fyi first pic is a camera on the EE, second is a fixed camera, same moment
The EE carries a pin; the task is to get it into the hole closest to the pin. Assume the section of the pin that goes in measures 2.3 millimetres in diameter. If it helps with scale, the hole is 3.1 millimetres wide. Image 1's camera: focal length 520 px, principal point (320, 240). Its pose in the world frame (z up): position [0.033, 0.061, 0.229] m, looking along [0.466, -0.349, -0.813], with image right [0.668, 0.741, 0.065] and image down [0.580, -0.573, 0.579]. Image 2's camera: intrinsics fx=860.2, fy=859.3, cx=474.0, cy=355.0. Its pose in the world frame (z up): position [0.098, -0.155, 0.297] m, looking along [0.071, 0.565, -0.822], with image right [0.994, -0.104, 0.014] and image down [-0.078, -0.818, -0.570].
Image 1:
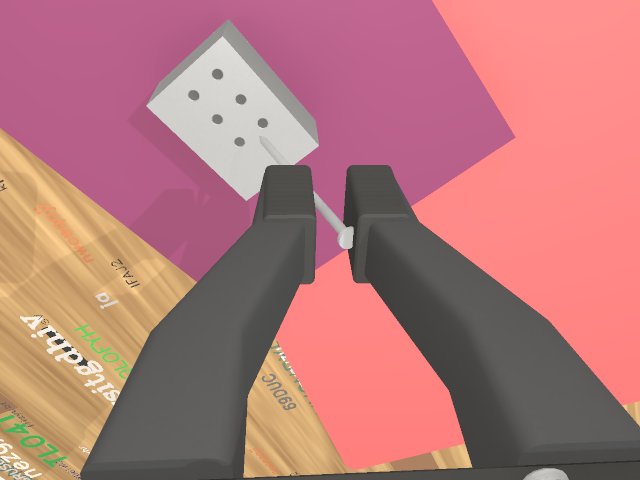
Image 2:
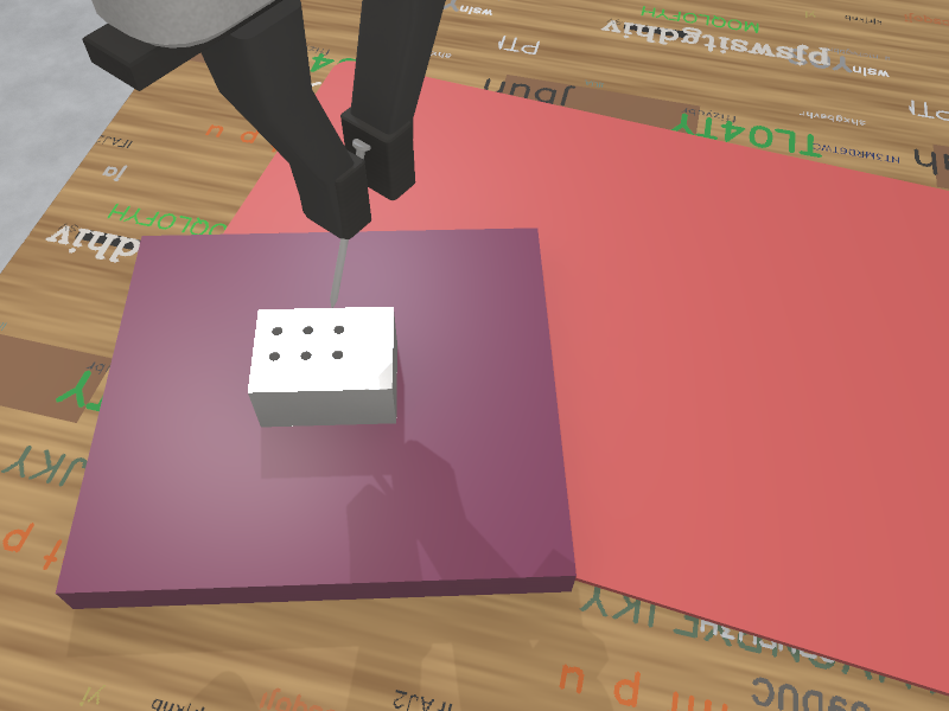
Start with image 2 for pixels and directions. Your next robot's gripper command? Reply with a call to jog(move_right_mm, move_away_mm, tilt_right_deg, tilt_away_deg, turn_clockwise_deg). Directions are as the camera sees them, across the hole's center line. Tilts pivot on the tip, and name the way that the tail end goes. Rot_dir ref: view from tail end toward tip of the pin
jog(0.9, -0.1, -17, -14, 0)
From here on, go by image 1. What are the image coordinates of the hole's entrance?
(262, 123)
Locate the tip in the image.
(259, 136)
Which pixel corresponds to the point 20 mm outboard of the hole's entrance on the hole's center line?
(261, 151)
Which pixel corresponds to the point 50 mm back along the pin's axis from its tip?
(336, 224)
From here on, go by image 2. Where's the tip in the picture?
(332, 308)
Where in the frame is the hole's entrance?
(339, 329)
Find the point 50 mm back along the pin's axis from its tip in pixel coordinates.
(358, 163)
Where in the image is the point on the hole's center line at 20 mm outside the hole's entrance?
(331, 290)
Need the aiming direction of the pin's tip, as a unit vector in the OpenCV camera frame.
[-0.24, 0.76, 0.60]
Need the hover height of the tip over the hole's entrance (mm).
11.0 mm
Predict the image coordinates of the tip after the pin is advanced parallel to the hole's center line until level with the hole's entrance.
(336, 329)
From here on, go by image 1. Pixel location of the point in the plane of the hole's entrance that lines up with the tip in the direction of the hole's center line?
(260, 121)
